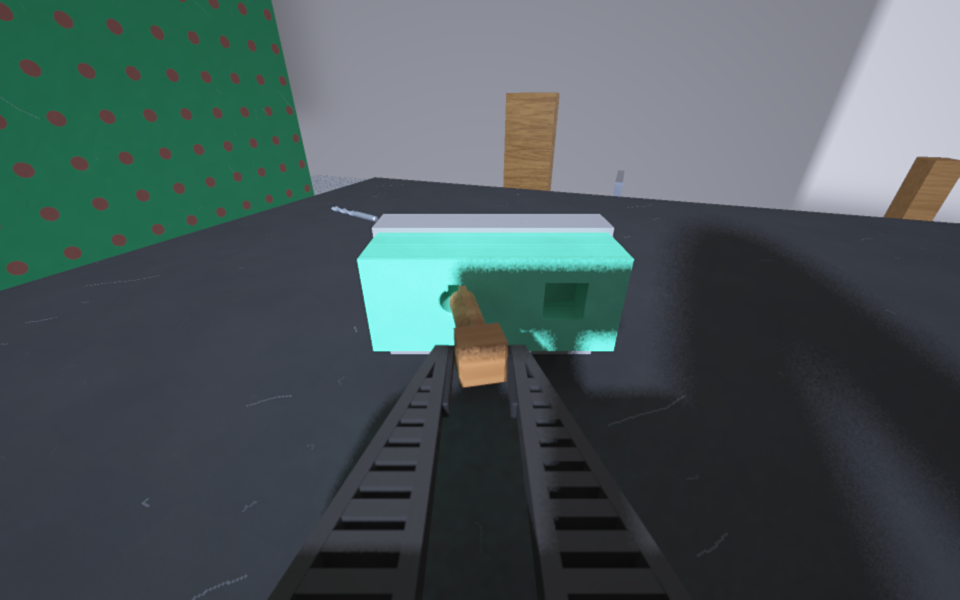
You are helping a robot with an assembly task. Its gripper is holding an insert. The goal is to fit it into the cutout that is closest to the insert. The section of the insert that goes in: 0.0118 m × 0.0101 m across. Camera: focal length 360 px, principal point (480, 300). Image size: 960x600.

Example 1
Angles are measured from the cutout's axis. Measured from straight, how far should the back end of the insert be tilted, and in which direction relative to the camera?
1.9°, away from the camera
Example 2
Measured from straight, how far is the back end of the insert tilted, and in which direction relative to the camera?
1.9°, toward the camera
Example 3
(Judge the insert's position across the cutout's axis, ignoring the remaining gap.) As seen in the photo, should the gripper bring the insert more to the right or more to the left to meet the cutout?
It should bring it more to the left.
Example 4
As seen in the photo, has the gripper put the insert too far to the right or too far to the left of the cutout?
It has put it too far to the right.
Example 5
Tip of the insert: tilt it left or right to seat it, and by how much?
Right by 11.2°
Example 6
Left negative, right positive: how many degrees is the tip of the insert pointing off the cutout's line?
-11.2°
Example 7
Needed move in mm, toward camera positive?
-4.0 mm
